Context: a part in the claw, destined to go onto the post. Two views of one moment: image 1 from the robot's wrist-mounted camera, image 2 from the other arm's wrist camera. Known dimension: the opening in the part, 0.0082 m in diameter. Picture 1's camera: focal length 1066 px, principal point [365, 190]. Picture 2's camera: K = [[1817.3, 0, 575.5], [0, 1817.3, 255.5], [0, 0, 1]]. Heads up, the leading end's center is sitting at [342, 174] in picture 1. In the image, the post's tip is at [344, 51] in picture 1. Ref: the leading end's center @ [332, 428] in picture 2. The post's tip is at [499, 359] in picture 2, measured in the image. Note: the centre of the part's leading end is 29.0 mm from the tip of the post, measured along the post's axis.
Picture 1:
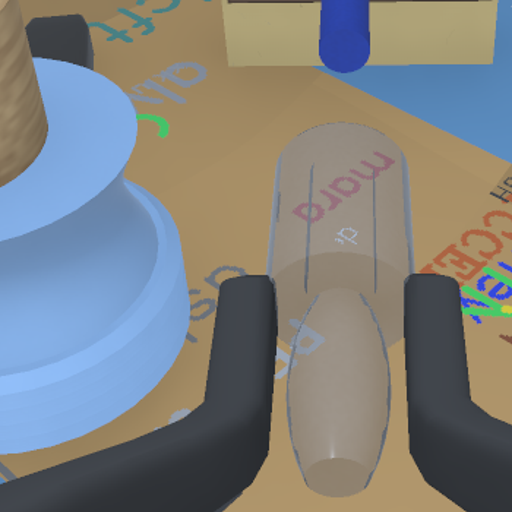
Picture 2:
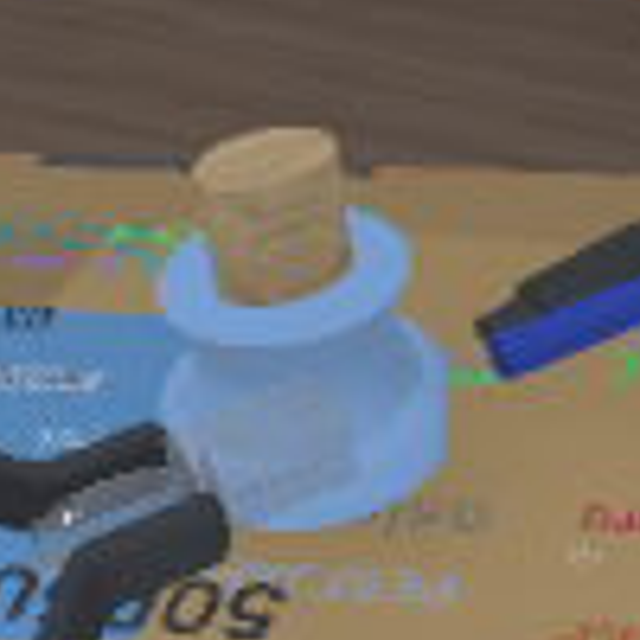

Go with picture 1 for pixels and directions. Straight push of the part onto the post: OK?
Yes. It's lined up and straight, so slide it straight on.
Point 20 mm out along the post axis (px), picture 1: [343, 132]
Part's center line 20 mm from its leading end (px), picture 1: [340, 286]
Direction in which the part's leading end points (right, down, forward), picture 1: [-0.01, -0.64, 0.77]
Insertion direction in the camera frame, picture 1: [-0.01, -0.64, 0.77]
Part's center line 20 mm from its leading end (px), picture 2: [208, 479]
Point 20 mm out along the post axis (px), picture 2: [385, 406]
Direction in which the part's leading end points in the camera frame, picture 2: [0.84, -0.33, 0.42]
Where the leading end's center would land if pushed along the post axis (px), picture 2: [499, 359]
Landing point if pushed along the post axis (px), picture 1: [344, 51]
